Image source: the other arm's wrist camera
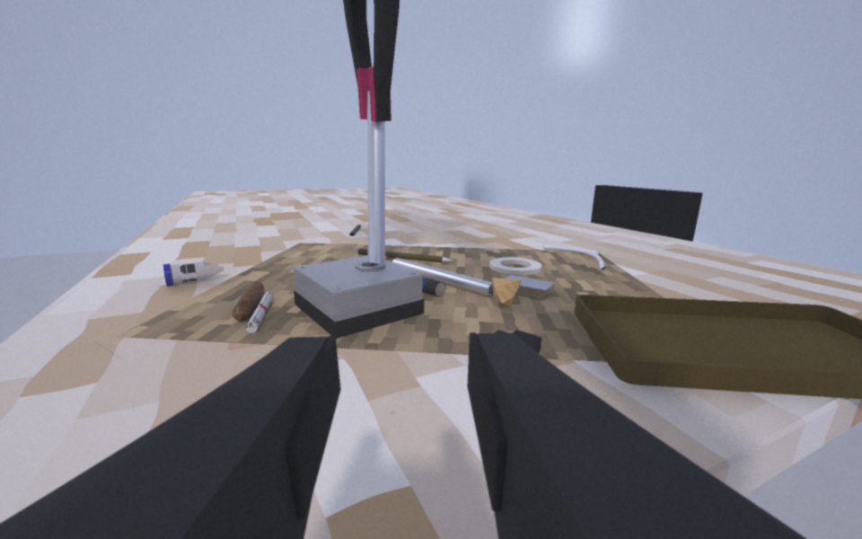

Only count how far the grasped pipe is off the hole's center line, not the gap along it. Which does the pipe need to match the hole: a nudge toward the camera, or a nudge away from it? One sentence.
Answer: It needs a nudge away from the camera.
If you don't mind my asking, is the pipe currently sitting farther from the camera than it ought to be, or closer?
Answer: closer
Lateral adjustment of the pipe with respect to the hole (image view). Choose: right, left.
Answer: Left
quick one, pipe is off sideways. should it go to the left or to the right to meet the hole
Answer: to the left
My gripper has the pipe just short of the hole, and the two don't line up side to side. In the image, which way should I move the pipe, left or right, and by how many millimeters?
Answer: Left, 5.4 mm
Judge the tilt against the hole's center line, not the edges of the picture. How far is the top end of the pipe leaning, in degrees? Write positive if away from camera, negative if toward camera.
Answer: +9°
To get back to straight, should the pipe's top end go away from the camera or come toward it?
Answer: Toward
